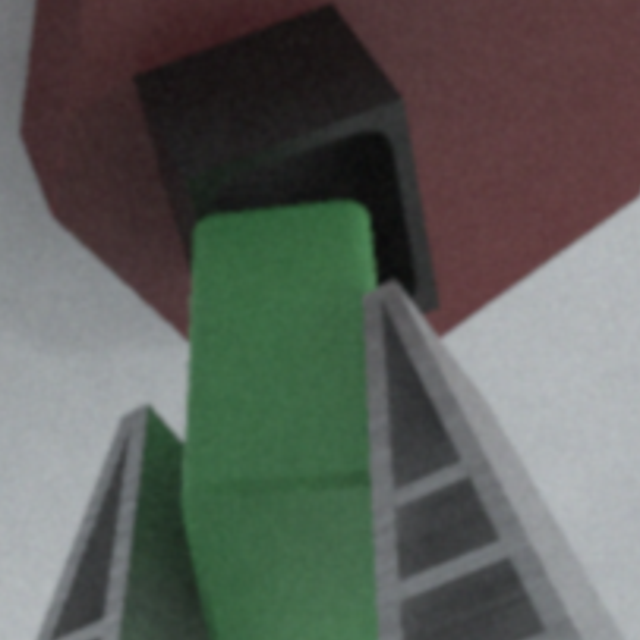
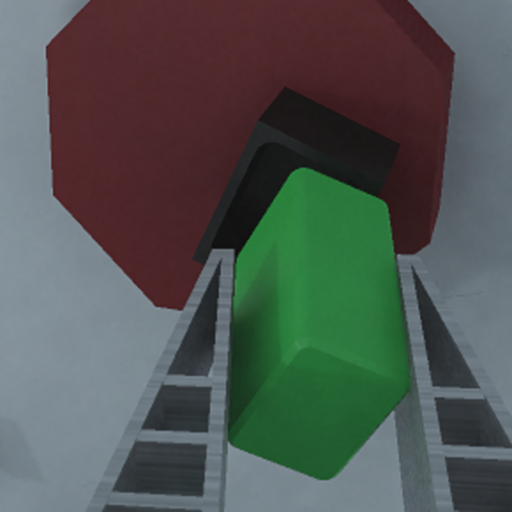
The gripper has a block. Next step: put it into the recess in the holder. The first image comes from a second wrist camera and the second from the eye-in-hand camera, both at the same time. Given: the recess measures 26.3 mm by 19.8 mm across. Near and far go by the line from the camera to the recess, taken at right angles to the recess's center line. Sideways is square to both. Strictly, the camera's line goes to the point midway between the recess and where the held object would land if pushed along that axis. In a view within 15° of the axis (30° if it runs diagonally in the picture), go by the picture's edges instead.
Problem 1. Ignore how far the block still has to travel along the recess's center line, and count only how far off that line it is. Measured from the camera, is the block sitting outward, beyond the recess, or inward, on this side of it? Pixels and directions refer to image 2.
Inward

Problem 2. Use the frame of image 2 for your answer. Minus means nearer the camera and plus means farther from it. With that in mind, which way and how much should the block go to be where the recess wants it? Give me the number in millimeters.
+2.4 mm

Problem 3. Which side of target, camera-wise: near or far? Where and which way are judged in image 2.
Near.

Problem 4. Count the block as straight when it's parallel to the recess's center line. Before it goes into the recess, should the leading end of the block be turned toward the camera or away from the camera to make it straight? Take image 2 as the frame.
away

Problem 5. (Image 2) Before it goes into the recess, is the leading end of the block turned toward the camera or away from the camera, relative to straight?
toward

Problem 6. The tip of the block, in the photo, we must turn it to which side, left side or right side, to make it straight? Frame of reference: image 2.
right

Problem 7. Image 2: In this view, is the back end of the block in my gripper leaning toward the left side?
No

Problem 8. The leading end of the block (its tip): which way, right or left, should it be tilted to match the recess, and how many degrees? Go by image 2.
Right, 17°

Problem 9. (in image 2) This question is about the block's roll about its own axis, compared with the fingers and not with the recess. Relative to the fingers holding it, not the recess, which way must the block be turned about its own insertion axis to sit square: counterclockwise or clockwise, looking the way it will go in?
Counterclockwise

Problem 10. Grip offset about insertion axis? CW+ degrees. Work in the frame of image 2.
+26°

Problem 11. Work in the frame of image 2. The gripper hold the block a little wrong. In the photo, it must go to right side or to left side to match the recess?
Left side

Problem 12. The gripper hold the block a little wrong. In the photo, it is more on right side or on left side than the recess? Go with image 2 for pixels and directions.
Right side

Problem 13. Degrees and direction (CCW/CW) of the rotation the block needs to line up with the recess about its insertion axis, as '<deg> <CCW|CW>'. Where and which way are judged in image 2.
4 CCW

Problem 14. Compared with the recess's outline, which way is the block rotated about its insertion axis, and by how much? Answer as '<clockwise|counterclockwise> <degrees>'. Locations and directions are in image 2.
clockwise 4
